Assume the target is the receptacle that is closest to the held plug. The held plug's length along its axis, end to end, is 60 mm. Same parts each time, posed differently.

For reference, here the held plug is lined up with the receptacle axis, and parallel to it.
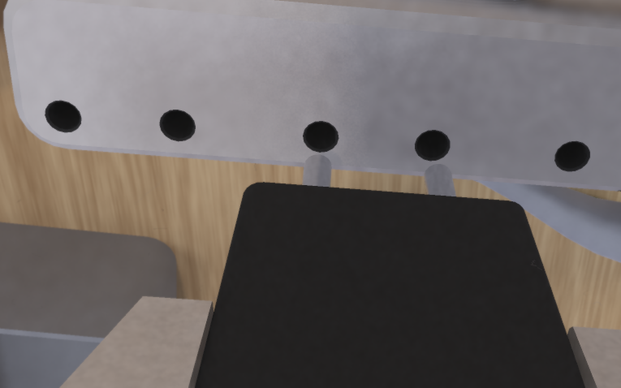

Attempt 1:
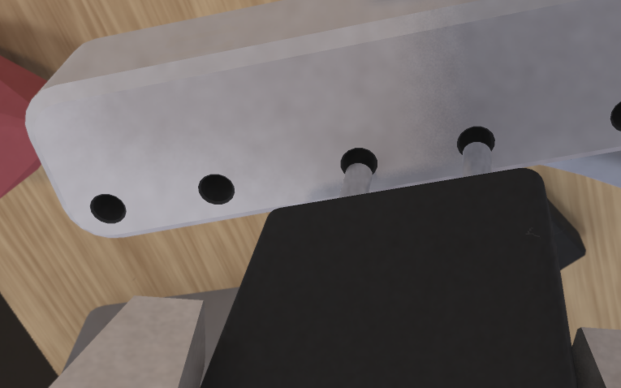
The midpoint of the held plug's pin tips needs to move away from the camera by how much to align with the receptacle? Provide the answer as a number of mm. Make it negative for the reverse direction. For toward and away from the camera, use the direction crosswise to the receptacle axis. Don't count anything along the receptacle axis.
-0.1

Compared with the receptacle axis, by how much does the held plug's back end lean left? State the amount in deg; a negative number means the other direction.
+8
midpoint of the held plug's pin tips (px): (416, 162)
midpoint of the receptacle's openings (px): (417, 153)
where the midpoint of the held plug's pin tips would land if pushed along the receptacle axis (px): (415, 153)
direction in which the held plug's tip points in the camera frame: [0.14, -0.51, 0.85]

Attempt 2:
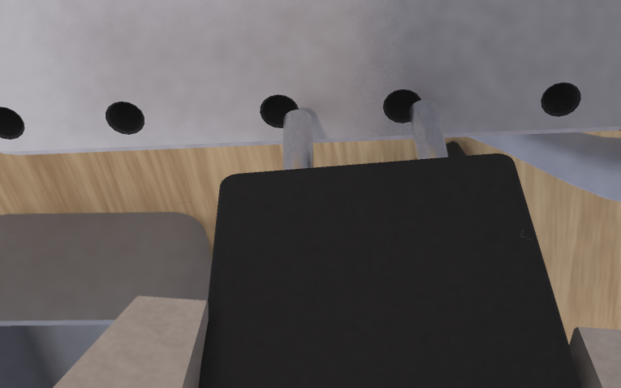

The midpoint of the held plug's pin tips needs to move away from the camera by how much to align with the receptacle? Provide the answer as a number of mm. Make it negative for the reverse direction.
+0.6

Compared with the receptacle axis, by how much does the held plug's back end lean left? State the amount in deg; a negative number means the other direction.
-3
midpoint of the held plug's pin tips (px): (360, 113)
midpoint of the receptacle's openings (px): (340, 109)
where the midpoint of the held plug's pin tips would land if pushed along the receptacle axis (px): (360, 105)
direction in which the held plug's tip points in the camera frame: [-0.05, -0.69, 0.73]

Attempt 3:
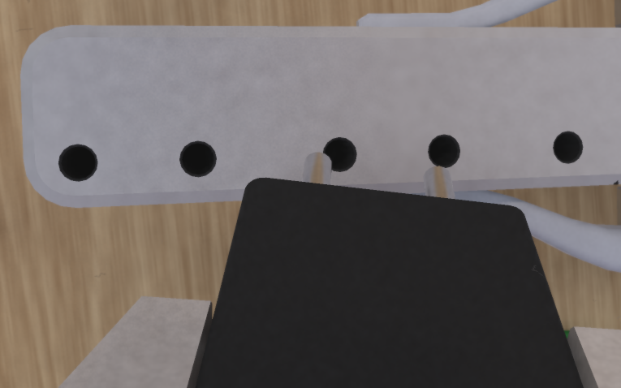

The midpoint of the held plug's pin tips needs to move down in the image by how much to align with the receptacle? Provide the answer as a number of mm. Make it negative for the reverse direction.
-2.2

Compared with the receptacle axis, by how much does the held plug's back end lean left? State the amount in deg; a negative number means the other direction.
+11
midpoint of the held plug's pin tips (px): (377, 169)
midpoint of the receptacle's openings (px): (392, 152)
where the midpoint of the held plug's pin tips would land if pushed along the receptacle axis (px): (360, 165)
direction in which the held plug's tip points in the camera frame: [0.01, -0.49, 0.87]

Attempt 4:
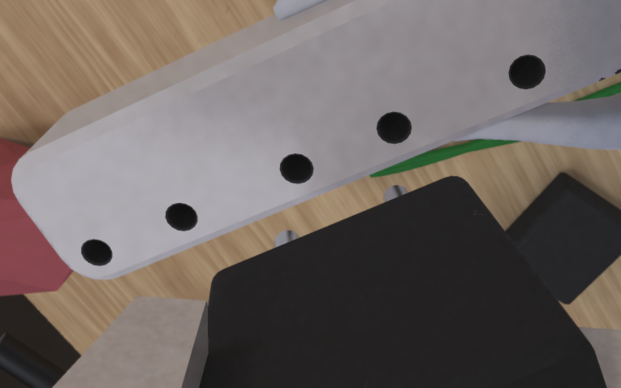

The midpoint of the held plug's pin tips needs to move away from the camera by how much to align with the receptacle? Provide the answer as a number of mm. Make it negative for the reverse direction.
-6.0

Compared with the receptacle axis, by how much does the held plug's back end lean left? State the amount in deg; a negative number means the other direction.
-8
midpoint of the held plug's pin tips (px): (341, 219)
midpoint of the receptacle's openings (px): (344, 148)
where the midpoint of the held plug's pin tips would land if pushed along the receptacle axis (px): (345, 179)
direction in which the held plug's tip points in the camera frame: [-0.11, -0.29, 0.95]

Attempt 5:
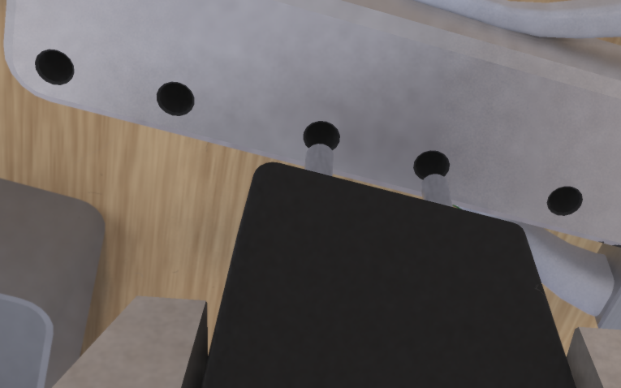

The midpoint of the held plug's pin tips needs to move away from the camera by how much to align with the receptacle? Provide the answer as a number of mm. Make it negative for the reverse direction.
0.0

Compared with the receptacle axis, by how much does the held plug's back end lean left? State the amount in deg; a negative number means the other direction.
0
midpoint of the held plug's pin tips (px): (377, 169)
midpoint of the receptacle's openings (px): (377, 151)
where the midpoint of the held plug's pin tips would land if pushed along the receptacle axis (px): (377, 152)
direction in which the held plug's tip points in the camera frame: [0.01, -0.49, 0.87]

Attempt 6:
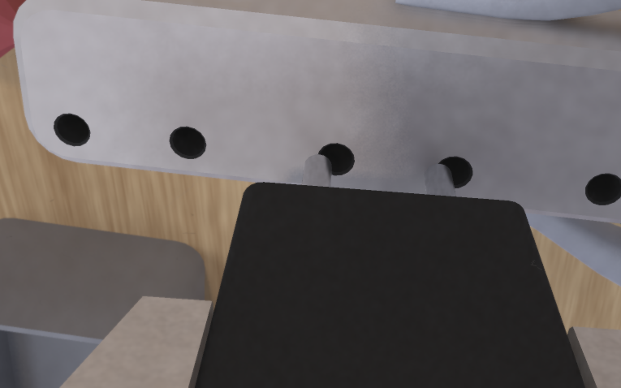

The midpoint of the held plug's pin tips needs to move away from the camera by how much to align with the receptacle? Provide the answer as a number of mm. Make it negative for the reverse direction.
+0.2

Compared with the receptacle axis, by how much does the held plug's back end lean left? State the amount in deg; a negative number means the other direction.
-4
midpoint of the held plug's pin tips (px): (377, 169)
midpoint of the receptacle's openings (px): (394, 166)
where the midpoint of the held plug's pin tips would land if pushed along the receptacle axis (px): (378, 164)
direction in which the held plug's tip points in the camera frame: [0.01, -0.49, 0.87]

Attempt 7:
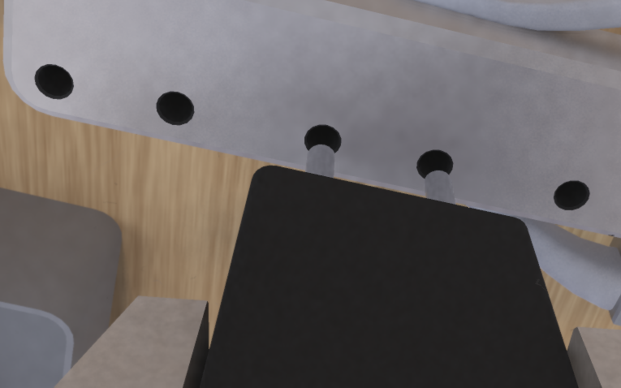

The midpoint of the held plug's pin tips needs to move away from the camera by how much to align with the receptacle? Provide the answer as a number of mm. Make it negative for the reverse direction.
+0.1

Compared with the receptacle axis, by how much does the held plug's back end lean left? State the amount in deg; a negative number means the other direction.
0
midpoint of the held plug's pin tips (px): (379, 167)
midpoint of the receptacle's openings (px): (379, 153)
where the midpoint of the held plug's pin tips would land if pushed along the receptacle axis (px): (379, 152)
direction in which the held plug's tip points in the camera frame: [0.02, -0.49, 0.87]
